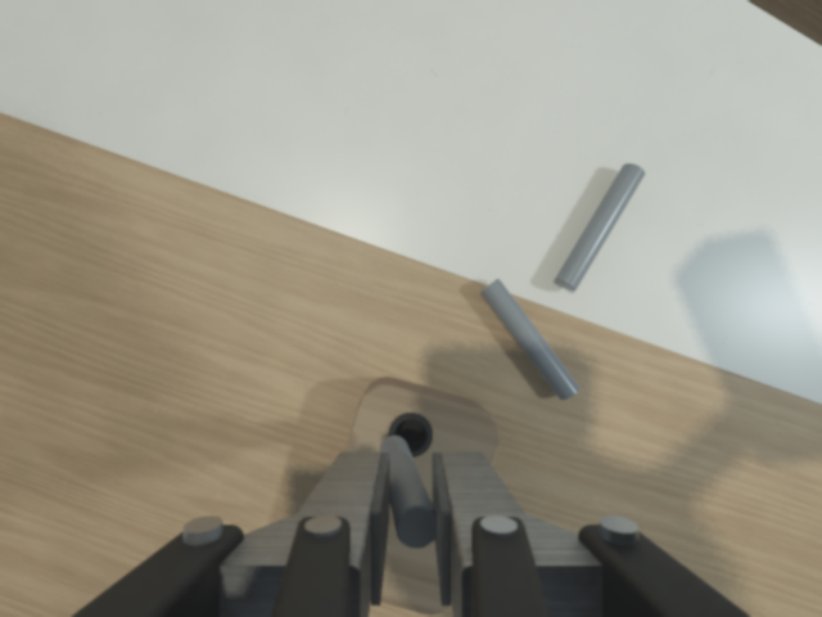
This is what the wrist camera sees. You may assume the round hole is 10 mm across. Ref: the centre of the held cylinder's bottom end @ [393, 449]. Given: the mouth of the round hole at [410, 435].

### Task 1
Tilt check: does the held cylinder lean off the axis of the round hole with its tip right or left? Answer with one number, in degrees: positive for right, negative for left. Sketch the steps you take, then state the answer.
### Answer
Tip at [393, 449]
30 mm back along its center line: [407, 493]
If it were straight, that would be at [388, 494]
The difference has a component of 19.3 px right
At about 4.81 px/mm, that's 19.3 / 4.81 = 4.0 mm
Its rear end leans asin(4.0 / 30) = 8° that way, so its tip points left
So: -8
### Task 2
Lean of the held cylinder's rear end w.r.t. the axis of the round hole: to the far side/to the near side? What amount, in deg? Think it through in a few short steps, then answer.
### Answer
If it were straight, the held cylinder would be seen about 18° from end-on
It's seen about 18° from end-on
Its rear end leans 18 - 18 = 0°
So: 0°
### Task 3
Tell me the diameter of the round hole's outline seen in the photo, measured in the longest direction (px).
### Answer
33 px
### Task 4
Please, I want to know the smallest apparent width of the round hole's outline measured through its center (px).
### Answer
33 px
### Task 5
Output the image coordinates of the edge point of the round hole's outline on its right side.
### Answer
[427, 436]
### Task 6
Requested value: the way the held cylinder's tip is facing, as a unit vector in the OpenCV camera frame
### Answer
[-0.13, 0.00, 0.99]
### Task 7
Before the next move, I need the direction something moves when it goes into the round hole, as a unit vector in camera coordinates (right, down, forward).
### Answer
[0.00, 0.00, 1.00]
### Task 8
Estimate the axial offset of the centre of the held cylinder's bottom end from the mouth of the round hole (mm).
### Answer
11.6 mm
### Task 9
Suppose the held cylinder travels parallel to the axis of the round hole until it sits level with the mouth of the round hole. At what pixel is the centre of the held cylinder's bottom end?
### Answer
[395, 437]
